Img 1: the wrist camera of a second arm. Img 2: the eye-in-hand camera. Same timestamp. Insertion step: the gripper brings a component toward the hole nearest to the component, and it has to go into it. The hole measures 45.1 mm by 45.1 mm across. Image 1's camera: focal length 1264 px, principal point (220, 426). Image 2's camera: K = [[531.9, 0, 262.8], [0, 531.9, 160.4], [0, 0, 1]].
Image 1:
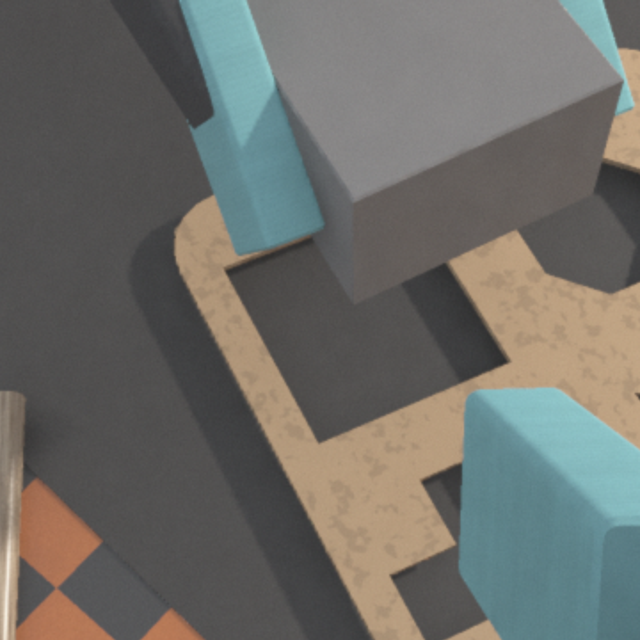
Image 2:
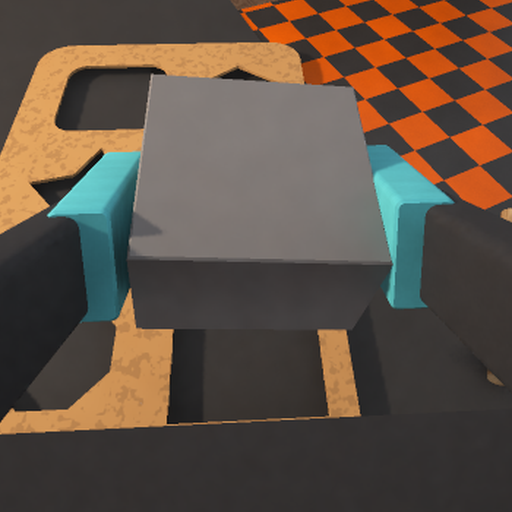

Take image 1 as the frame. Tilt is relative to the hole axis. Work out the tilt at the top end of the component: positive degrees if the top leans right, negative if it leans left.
-8°
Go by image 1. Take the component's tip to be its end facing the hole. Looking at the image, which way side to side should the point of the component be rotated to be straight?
Left
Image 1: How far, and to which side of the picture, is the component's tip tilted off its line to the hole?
8° to the right
